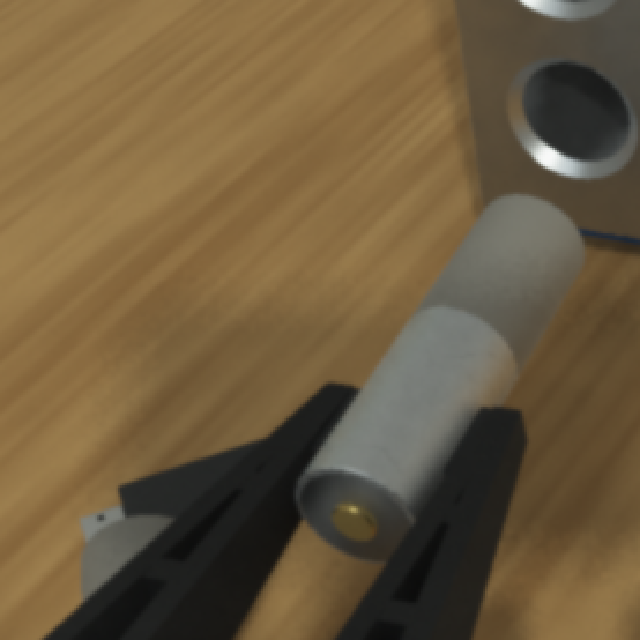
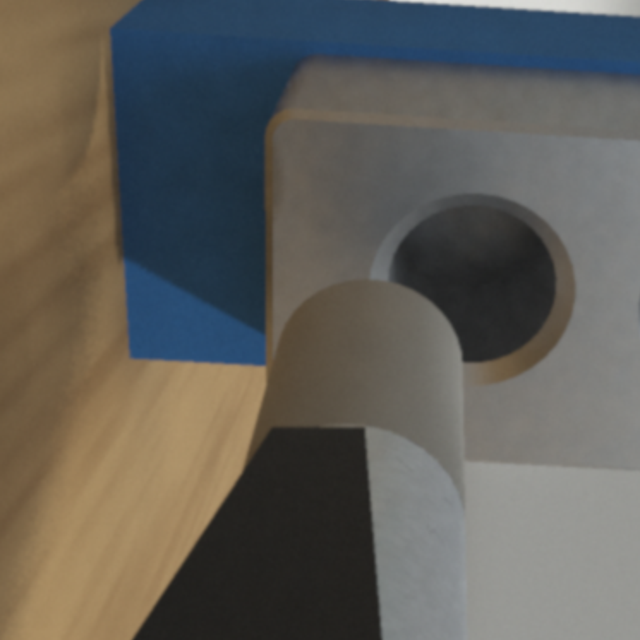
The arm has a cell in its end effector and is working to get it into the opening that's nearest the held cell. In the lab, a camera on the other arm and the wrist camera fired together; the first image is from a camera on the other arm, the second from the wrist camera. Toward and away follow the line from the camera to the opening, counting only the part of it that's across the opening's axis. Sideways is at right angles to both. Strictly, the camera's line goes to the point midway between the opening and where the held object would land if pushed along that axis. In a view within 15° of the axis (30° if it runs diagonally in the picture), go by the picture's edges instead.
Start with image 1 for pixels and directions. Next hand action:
Move the cell 5.3 mm left and 9.0 mm closer to the camera. Then guide it straight in.
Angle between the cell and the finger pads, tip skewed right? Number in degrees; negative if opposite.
0.0
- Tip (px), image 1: (532, 240)
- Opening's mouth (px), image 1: (571, 119)
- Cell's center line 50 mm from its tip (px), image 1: (403, 444)
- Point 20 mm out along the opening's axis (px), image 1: (527, 186)
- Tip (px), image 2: (369, 364)
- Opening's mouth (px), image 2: (472, 293)
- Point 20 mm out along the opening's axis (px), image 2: (475, 369)
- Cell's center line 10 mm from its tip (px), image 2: (363, 410)
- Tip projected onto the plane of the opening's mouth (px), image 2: (379, 287)
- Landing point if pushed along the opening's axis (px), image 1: (576, 171)
